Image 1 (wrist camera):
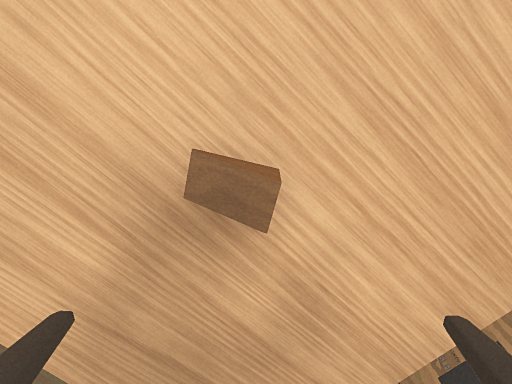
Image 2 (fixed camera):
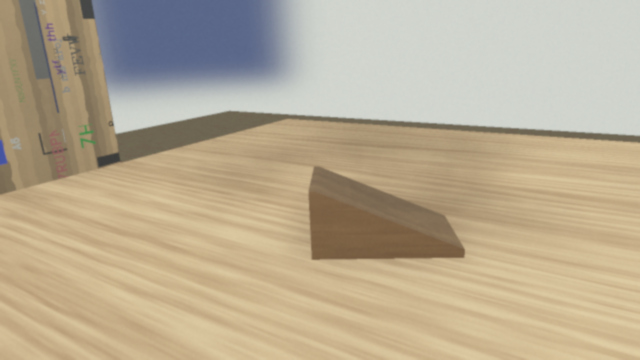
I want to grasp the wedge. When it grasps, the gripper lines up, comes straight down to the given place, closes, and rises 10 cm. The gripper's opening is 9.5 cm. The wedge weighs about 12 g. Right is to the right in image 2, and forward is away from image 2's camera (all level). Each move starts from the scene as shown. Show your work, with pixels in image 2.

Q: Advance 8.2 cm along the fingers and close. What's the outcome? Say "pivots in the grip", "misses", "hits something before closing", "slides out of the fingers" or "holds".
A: Open fingertips: [190, 182] and [470, 157]
Their height above the table: 2.9 cm
Way in: clear.
Between the pads: nothing. They close 0.5 cm short of it.
Answer: misses

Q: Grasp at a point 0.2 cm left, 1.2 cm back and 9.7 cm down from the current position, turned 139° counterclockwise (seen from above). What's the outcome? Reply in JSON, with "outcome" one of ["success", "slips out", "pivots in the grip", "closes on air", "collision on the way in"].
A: Open fingertips: [221, 203] and [491, 255]
Their height above the table: 1.3 cm
Way in: clear.
The fingers overlap it by 1.1 cm from their tips.
They meet a corner or a slope.
That's too steep for friction to hold.
Answer: {"outcome": "slips out"}
